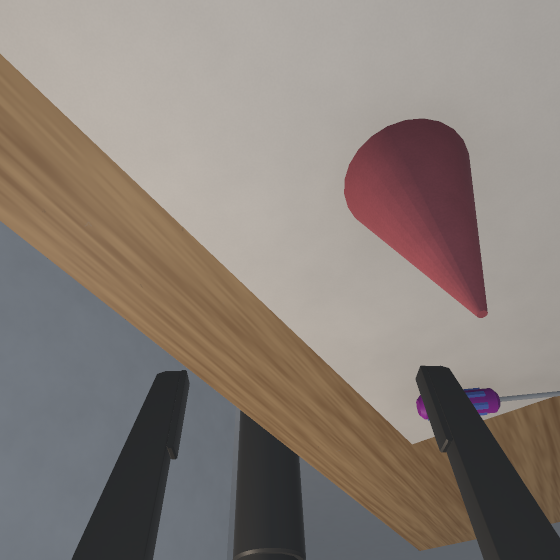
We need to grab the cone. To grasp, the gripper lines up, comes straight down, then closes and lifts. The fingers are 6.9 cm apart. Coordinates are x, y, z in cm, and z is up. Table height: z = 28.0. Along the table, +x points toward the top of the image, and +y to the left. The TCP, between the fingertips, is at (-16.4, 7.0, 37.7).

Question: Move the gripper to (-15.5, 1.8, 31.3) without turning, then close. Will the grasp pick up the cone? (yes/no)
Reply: yes

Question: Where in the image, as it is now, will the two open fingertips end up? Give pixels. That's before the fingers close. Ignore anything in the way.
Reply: (333, 229) and (500, 227)

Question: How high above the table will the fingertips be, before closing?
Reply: 3.3 cm

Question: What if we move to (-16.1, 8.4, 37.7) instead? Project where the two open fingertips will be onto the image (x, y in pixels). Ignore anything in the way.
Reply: (136, 369) and (371, 365)

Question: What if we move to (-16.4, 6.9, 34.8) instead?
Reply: (201, 308) and (394, 305)

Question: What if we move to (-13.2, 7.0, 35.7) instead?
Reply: (182, 249) and (421, 246)

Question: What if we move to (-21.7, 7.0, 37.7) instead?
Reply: (208, 459) and (387, 454)

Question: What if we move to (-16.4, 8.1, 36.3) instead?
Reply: (158, 340) and (369, 337)

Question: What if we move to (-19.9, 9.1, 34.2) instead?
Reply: (161, 359) and (325, 356)

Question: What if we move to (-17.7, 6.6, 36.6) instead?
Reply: (207, 370) and (408, 366)

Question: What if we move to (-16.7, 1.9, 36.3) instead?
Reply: (348, 343) and (552, 339)
